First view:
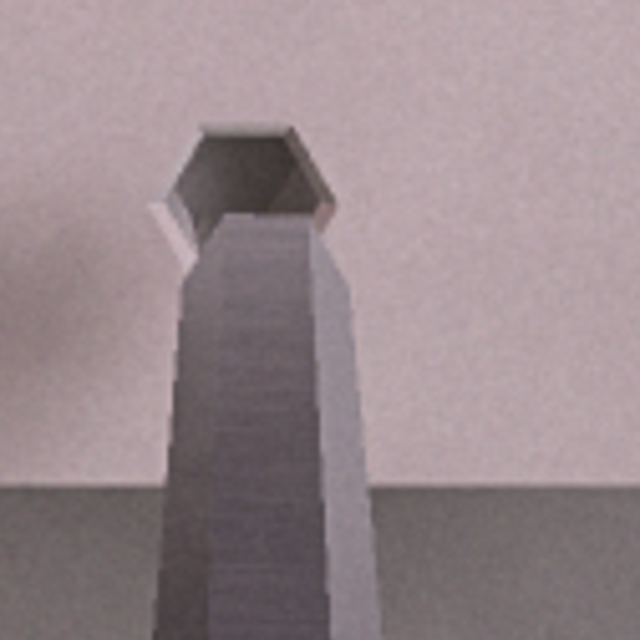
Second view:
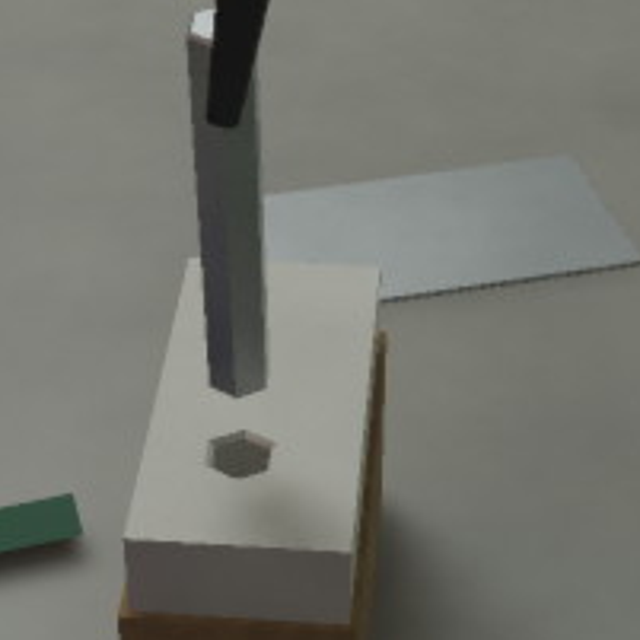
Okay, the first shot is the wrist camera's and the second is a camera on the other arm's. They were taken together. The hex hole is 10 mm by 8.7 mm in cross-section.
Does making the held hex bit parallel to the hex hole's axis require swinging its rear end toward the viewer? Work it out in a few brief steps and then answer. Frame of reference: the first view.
If it were straight, the held hex bit would be seen about 20° from end-on
It's seen about 18° from end-on
Its rear end leans 20 - 18 = 2° toward the viewer, so its tip points away from the viewer
So: No
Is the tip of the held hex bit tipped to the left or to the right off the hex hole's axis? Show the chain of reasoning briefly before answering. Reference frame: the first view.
Tip at (265, 282)
30 mm back along its center line: (266, 482)
If it were straight, that would be at (325, 489)
The difference has a component of 54.6 px to the left
At about 20.7 px/mm, that's 54.6 / 20.7 = 2.6 mm
Its rear end leans asin(2.6 / 30) = 5° that way, so its tip points to the right
So: Right
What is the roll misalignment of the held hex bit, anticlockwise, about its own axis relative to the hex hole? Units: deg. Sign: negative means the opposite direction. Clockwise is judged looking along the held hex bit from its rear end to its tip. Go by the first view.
0
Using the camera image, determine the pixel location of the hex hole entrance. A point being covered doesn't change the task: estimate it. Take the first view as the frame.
(243, 206)
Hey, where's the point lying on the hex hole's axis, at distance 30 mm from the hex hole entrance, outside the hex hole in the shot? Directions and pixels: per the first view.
(294, 379)
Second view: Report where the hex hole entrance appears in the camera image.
(240, 454)
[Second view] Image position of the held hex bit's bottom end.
(239, 379)
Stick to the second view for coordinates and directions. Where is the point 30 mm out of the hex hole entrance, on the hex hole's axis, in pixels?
(237, 292)
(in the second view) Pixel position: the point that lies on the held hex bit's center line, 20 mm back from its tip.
(234, 275)
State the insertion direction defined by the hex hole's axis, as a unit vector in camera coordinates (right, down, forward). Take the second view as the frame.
[0.01, 0.79, 0.61]
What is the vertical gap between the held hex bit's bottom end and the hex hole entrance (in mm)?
14.3
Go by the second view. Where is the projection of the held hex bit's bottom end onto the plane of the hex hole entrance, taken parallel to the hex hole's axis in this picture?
(241, 454)
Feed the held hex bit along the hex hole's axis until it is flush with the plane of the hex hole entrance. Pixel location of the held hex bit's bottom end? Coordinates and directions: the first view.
(243, 207)
